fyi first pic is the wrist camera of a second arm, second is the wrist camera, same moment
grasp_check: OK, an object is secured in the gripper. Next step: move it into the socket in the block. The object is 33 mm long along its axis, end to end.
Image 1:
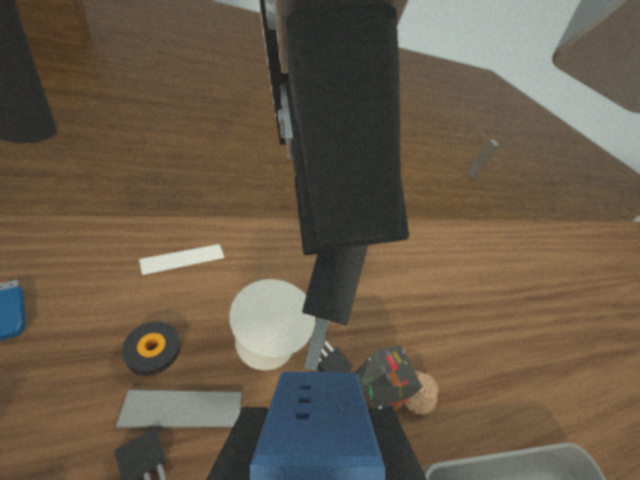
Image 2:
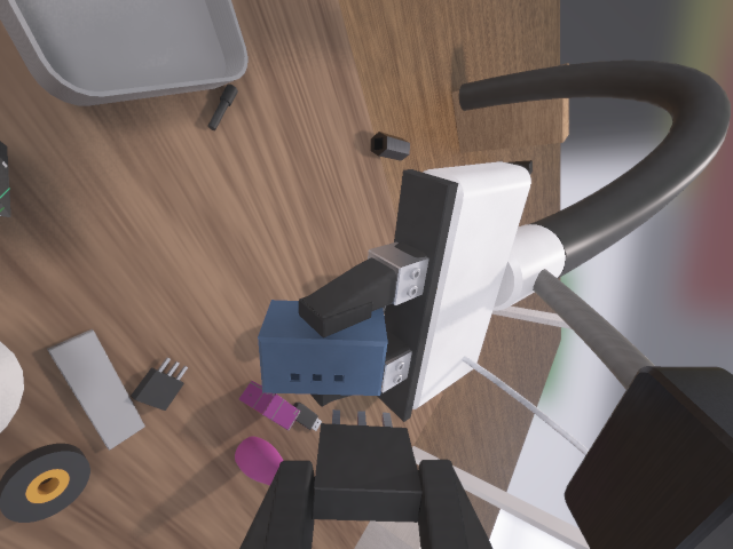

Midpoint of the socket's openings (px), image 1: [304, 399]
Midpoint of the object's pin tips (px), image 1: [313, 354]
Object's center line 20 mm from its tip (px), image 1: [335, 269]
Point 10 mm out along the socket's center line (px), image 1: [304, 362]
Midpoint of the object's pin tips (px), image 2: [361, 414]
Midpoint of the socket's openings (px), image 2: [316, 378]
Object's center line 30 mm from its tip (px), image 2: [366, 494]
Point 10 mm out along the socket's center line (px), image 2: [314, 400]
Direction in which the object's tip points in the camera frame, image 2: [-0.06, -0.25, 0.97]
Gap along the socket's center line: 17.6 mm
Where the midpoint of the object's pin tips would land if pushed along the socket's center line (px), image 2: [359, 374]
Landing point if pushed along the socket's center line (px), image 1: [311, 433]

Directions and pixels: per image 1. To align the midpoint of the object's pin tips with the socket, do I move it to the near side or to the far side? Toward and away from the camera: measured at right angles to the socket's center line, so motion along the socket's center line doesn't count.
Far side

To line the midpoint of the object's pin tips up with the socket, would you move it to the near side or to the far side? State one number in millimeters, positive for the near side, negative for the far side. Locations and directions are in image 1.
-15.7

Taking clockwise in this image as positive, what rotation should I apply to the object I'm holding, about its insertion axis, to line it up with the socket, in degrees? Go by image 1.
-2.0°

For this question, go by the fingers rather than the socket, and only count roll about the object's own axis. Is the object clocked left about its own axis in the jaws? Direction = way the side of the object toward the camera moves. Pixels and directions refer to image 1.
Yes

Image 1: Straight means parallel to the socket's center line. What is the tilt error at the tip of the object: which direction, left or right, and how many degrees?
Left, 14.1°

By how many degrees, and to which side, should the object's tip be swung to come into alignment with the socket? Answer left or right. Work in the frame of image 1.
14.1 degrees, right

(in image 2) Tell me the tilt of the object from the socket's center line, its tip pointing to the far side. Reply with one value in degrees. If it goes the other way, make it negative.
+14.1

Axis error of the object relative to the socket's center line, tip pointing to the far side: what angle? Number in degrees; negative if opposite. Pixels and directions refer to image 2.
+14.1
